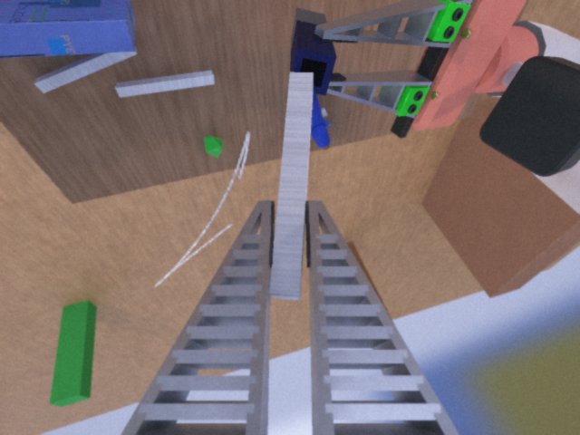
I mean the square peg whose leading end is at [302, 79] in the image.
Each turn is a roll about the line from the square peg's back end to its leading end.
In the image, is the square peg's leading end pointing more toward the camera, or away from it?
away
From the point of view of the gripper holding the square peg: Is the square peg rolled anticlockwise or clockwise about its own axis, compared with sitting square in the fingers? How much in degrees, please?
4 deg anticlockwise
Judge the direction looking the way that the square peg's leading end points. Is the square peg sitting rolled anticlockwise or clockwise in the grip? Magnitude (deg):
4 deg anticlockwise
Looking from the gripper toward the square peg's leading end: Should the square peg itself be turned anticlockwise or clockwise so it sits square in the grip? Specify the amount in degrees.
4 deg clockwise
